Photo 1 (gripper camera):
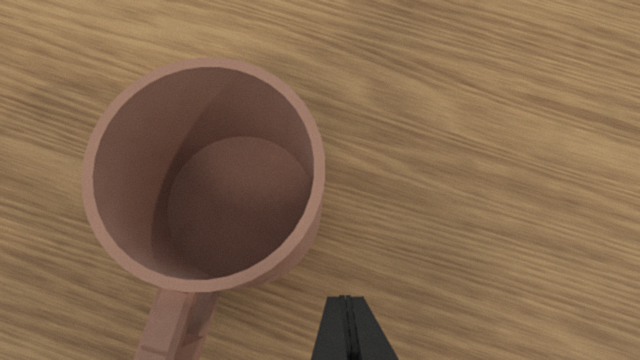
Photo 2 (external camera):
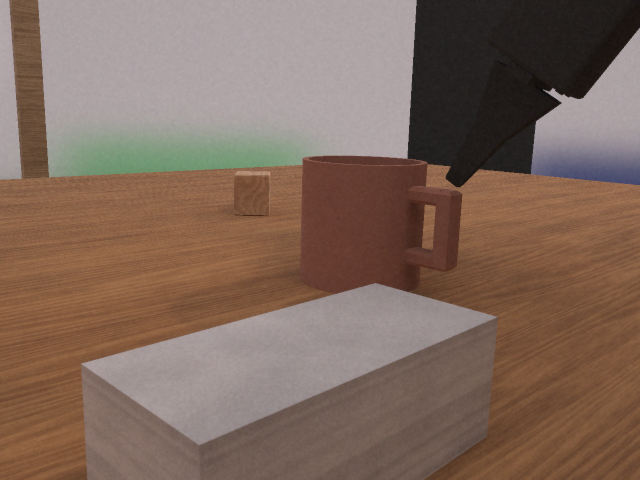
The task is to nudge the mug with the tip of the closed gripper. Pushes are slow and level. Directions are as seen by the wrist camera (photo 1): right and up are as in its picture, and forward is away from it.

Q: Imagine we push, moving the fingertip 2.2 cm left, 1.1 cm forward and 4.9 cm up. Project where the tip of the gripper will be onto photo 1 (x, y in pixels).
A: (278, 159)

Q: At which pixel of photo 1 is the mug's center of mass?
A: (225, 208)

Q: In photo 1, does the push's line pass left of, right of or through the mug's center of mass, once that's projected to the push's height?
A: Right of it

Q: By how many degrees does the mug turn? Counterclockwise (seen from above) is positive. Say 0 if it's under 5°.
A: 33
